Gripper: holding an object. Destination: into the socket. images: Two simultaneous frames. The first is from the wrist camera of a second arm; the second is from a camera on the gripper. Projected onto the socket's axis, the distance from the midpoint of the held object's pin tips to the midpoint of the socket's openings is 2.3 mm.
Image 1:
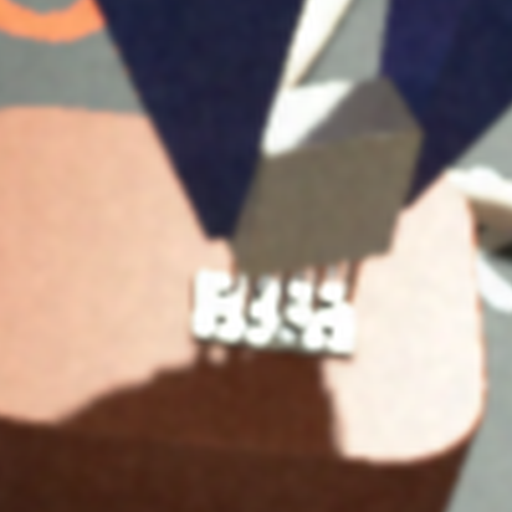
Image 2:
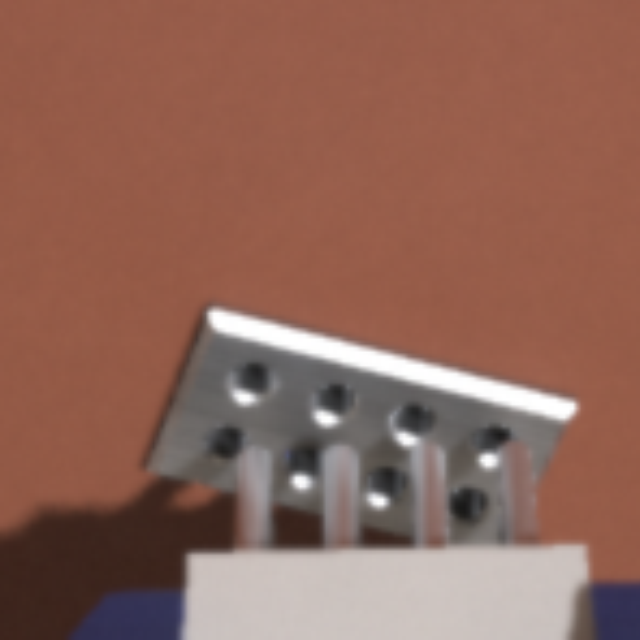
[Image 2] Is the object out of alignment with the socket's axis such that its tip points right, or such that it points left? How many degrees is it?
0 deg
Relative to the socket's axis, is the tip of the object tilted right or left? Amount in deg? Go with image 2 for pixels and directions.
0 deg
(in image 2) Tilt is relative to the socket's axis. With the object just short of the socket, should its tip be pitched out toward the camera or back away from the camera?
Out toward the camera
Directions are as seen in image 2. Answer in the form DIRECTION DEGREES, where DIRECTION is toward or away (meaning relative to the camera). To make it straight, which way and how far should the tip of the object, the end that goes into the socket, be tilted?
toward 2
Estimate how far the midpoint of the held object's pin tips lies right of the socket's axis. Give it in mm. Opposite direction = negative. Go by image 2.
0.9
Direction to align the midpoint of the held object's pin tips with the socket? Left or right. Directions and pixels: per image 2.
Left
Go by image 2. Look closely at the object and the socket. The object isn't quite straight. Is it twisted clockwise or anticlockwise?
anticlockwise
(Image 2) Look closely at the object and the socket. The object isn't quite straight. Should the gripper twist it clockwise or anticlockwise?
clockwise
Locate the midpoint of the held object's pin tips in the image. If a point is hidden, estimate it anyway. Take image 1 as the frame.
(288, 297)
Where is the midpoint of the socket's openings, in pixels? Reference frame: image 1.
(274, 311)
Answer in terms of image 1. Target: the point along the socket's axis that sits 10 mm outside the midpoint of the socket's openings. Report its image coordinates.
(292, 242)
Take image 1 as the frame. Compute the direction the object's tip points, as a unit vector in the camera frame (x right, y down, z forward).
[0.01, 0.69, 0.73]
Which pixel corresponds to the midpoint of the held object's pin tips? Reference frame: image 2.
(385, 491)
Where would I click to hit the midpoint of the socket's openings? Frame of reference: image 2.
(360, 445)
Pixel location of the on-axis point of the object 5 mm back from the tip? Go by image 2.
(387, 576)
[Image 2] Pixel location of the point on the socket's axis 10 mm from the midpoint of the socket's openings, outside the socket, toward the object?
(365, 624)
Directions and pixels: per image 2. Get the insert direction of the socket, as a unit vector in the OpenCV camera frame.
[0.00, -0.45, 0.90]
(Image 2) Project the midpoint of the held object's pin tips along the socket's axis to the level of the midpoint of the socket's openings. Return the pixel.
(383, 452)
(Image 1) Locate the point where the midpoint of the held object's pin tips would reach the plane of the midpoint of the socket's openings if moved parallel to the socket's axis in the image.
(284, 313)
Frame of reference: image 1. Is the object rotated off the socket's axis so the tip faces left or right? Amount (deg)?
Right, 1 deg
